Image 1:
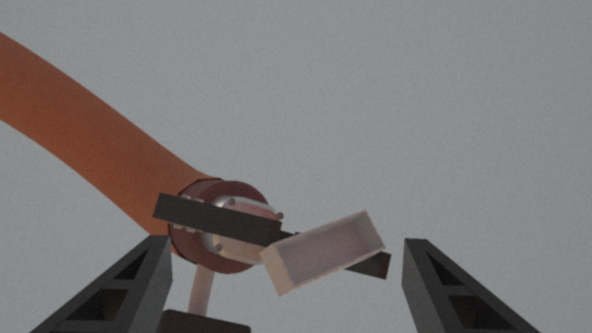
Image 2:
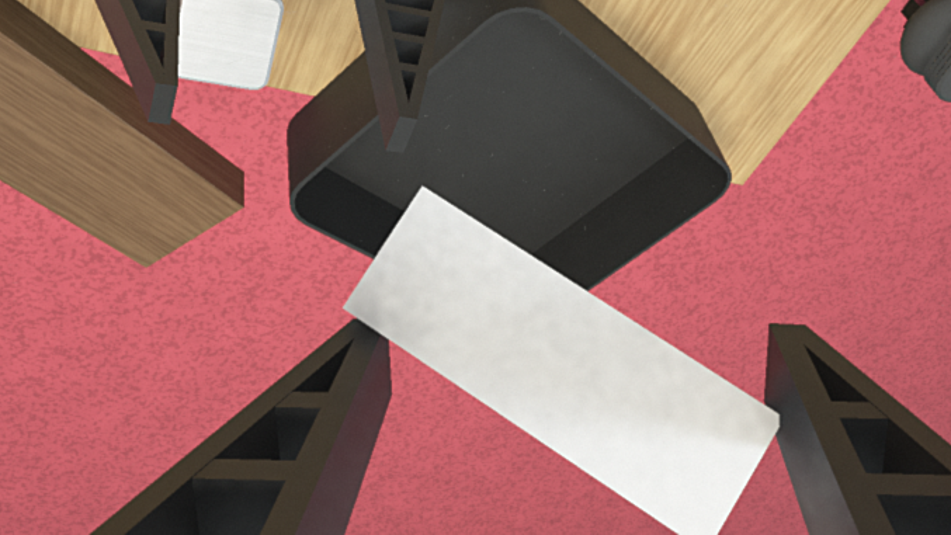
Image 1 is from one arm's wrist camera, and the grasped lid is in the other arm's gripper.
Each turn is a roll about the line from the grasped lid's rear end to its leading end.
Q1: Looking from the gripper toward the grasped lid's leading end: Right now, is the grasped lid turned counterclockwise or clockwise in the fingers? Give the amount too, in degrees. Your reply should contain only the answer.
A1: 32° clockwise

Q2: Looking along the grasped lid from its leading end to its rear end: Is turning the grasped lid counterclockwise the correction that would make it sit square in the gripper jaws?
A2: no

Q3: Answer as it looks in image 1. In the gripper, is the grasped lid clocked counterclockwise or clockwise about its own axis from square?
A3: counterclockwise

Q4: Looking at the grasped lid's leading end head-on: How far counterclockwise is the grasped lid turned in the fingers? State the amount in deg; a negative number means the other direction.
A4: +32
